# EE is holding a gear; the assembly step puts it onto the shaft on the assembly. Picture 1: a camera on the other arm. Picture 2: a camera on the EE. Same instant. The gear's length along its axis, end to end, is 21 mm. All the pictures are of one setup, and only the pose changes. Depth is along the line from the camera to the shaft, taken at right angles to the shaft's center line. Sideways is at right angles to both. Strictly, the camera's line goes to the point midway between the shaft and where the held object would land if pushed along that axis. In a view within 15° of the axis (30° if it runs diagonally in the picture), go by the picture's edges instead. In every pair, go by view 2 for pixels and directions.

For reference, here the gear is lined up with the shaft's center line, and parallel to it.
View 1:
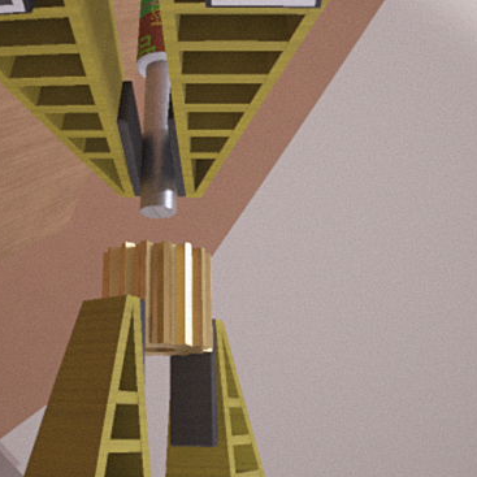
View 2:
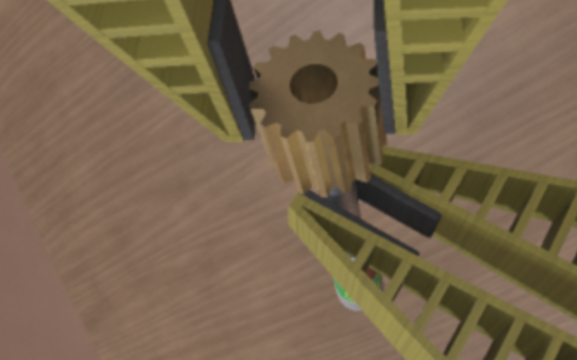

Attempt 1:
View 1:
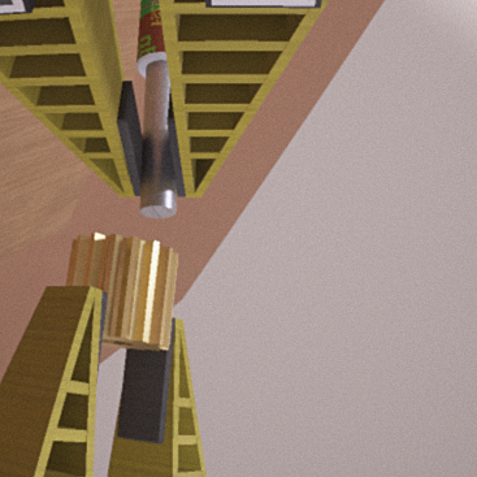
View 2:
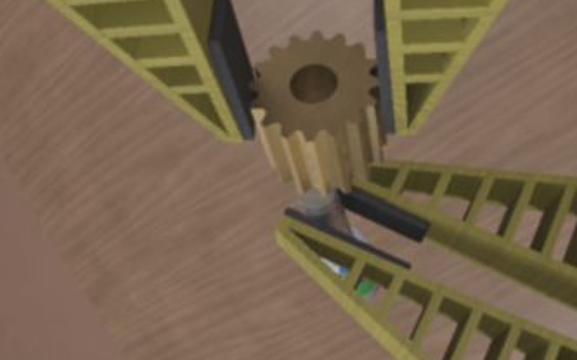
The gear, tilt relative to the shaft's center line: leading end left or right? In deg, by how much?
left, 4 deg
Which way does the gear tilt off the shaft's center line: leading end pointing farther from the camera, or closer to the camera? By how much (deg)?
closer, 5 deg
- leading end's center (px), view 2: [326, 143]
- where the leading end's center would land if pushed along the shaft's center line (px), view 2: [333, 161]
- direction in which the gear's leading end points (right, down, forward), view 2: [0.05, 0.53, 0.85]
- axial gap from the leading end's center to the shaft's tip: 9 mm

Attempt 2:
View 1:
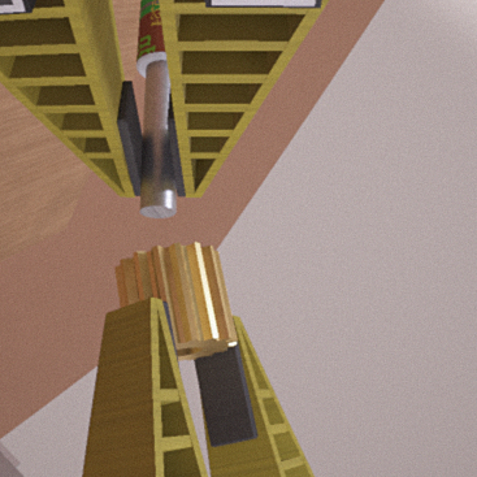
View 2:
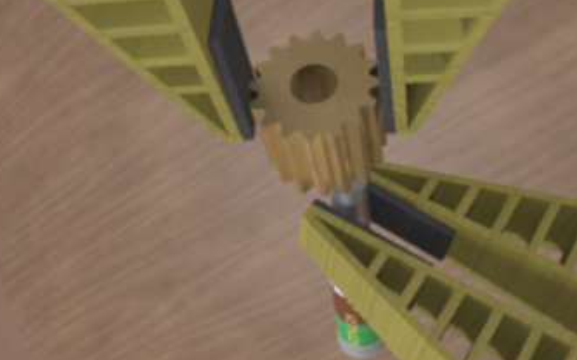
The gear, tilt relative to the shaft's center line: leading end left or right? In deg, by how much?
right, 3 deg
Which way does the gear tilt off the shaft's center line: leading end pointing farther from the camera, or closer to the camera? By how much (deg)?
farther, 10 deg
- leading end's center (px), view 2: [326, 143]
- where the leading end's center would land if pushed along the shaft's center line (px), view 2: [330, 178]
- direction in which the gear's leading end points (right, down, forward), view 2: [0.05, 0.53, 0.85]
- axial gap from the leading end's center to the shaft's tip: 11 mm

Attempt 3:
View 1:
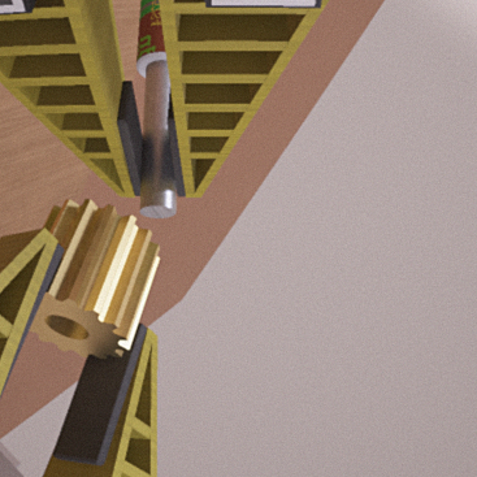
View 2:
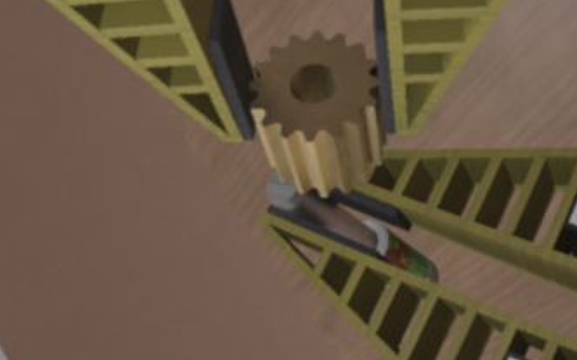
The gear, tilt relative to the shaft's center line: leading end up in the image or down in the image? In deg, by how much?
down, 17 deg
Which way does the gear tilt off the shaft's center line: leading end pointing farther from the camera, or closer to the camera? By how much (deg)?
farther, 16 deg
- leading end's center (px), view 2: [326, 143]
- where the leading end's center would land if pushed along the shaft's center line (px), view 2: [352, 165]
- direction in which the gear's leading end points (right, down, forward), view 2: [0.05, 0.53, 0.85]
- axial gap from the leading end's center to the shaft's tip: 11 mm

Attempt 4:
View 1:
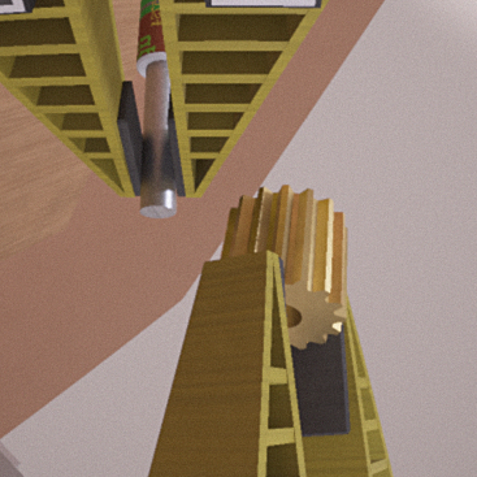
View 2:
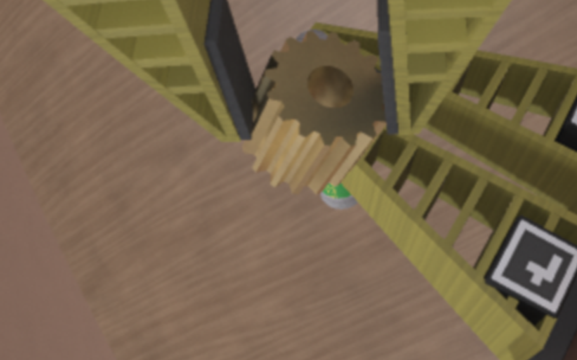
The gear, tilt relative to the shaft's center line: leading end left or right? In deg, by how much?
left, 23 deg
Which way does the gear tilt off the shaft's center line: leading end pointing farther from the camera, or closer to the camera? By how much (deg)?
farther, 8 deg
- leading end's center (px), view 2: [299, 139]
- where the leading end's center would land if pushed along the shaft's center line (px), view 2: [305, 163]
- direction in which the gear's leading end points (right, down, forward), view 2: [-0.36, 0.47, 0.81]
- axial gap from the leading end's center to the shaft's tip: 10 mm
